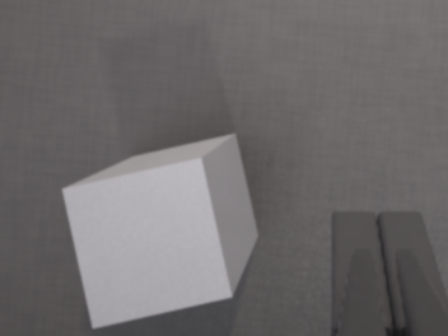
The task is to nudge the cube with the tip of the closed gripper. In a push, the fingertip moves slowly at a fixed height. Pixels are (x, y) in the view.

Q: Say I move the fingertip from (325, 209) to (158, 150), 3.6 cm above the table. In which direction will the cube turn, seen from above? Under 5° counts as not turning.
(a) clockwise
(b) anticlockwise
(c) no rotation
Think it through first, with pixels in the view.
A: In the view, it goes mostly left.
The center of mass is at (175, 216). Projected to the push's height, it's at (155, 234).
The push's line passes above the center of mass.
Pushing left, above the center of mass, turns it counterclockwise.
Answer: b
